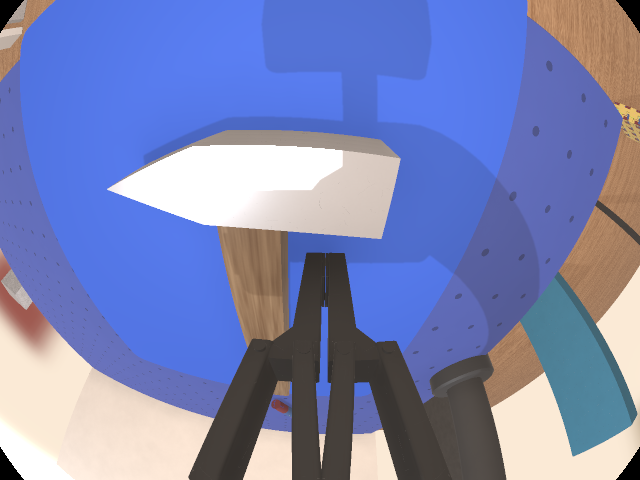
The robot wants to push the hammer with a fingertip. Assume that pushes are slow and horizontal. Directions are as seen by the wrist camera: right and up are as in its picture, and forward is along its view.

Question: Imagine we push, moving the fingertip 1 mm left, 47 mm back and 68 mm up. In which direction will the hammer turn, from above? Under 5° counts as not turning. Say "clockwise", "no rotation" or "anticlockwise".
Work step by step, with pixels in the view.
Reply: The push goes from [325, 269] to [324, 99].
In the view, it goes mostly up.
The center of mass is at [259, 203]. Projected to the push's height, it's at [262, 198].
The push's line passes right of the center of mass.
Pushing up, right of the center of mass, turns it counterclockwise.
Answer: anticlockwise
